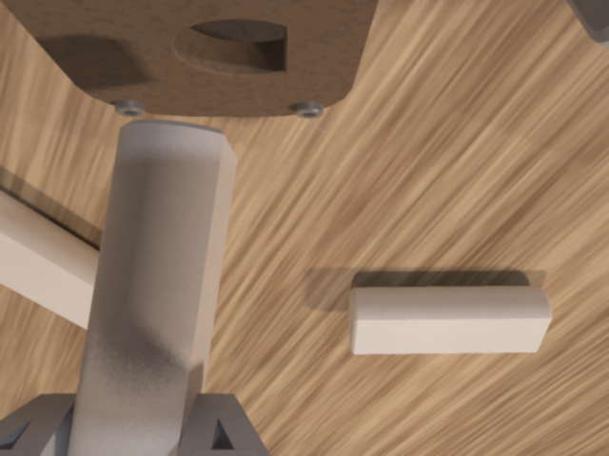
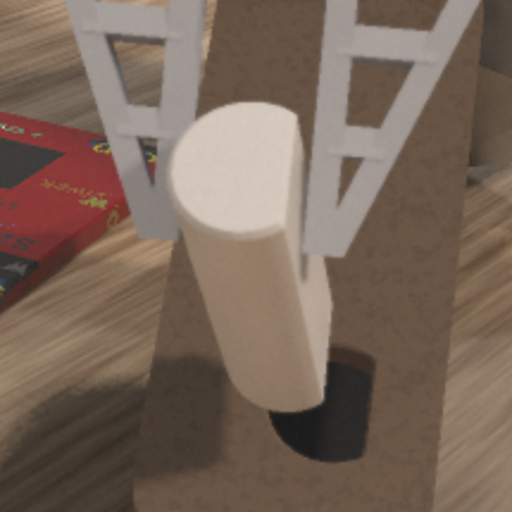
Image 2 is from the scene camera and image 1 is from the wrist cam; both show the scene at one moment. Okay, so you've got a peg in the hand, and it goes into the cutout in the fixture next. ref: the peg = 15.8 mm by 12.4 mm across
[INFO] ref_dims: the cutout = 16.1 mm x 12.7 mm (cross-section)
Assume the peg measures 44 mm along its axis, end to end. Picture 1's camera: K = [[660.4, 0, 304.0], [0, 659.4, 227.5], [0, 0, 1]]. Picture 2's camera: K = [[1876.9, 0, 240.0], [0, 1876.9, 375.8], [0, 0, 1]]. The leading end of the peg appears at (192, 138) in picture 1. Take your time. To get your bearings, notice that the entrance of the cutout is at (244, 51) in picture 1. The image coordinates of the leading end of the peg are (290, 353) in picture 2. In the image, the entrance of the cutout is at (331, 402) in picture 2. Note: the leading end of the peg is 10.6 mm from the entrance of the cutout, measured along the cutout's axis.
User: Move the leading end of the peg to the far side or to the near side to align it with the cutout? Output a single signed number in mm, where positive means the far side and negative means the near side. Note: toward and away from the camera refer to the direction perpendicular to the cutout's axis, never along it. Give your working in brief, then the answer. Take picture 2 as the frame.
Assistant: Picture 2: tip at (290, 353), cutout at (331, 402)
Picture 1: tip at (192, 138), cutout at (244, 51)
Let g be the gap along the axis, d the offset away from picture 2's camera, and s the offset to the right in picture 2
s ≈ -5.6 mm
In picture 2 it looks 5.3 mm out along the axis: 0.43 g + 0.9 d + 0.03 s = 5.3
In picture 1 it looks 9.6 mm out along the axis: 0.92 g - 0.39 d - 0.04 s = 9.6
Solving: g = 10.6 mm, d = 1.0 mm
=> -1.0
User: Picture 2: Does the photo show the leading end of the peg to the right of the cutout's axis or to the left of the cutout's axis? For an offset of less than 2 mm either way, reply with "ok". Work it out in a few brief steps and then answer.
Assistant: Tip at (290, 353), cutout at (331, 402)
Gap along the axis ≈ 10.6 mm
Pushed straight in, it lands at (287, 391)
Its miss has a component of 44.6 px left
Scale that way ≈ 8.01 px/mm
Offset = 44.6 / 8.01 = 5.6 mm
=> Left
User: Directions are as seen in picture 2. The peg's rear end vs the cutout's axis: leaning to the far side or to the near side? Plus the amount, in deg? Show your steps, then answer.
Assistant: Tip at (290, 353)
30 mm back along its center line: (261, 233)
If it were straight, that would be at (299, 225)
The difference has a component of 9.8 px to the near side
At about 8.19 px/mm, that's 9.8 / 8.19 = 1.2 mm
Its rear end leans asin(1.2 / 30) = 2° that way, so its tip points to the far side
=> Near side, 2 degrees
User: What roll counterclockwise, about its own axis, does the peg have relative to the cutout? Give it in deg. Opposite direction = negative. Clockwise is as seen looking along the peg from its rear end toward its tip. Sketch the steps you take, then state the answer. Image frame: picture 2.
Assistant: Across its tip, its midline runs from (244, 351) to (337, 355)
Matched to the cutout, that would run from (244, 349) to (336, 356)
So it's rolled about 2° counterclockwise
=> 2
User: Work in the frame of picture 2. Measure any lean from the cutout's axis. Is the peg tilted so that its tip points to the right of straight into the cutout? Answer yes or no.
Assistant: yes
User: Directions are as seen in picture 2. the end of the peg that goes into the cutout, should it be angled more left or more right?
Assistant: left
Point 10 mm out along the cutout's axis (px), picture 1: (243, 134)
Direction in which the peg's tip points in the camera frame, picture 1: [0.13, -0.99, 0.10]
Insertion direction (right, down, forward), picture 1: [0.00, -0.99, 0.14]
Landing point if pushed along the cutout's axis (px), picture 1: (194, 48)
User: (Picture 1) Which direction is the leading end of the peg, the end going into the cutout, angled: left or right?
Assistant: right
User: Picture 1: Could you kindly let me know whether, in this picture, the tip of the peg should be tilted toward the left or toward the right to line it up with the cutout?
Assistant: The tip should be tilted toward the left.
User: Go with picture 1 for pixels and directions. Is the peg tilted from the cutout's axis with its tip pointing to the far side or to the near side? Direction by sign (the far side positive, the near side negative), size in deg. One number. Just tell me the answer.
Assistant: -3
